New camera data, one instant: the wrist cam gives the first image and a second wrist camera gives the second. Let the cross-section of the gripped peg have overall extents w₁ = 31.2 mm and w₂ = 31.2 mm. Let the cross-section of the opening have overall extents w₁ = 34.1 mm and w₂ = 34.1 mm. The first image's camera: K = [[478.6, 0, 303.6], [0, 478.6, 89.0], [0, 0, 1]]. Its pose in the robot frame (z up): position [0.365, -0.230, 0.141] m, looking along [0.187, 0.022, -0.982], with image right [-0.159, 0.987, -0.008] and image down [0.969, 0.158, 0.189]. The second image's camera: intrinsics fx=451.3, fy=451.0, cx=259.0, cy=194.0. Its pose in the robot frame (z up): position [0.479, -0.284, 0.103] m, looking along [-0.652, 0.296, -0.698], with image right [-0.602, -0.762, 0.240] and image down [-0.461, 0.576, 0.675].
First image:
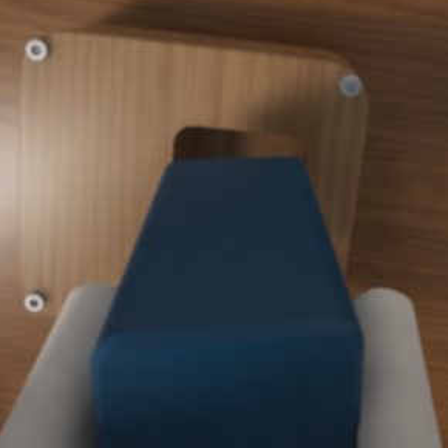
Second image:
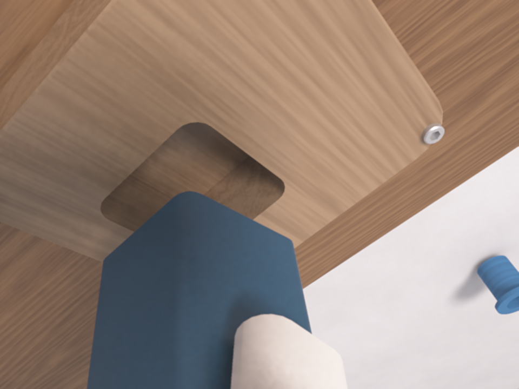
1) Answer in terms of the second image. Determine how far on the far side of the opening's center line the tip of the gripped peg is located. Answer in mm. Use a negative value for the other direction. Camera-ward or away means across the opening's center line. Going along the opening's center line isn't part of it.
1
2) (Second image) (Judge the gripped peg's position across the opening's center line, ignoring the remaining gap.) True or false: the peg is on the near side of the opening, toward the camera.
False
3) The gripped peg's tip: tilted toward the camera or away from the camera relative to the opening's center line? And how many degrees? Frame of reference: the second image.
toward, 4°
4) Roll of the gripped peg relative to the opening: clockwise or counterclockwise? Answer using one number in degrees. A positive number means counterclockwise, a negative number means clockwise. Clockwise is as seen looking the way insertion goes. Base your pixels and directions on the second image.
6
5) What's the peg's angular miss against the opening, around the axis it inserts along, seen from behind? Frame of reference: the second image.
6 degrees counterclockwise
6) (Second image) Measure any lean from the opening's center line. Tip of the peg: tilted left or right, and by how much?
Right by 7°
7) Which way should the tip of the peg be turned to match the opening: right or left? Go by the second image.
Left
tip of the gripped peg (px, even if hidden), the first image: (236, 220)
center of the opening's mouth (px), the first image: (236, 194)
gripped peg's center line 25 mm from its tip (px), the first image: (235, 289)
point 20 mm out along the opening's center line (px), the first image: (222, 231)
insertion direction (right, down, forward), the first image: [0.01, -0.19, 0.98]
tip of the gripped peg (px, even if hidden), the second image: (199, 250)
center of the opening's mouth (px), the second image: (196, 199)
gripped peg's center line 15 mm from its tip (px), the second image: (202, 312)
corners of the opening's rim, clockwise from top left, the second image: (90, 211), (194, 113), (292, 188), (199, 262)
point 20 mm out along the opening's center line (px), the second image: (210, 264)
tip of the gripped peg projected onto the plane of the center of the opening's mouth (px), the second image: (190, 204)
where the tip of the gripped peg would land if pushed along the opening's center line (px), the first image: (245, 195)
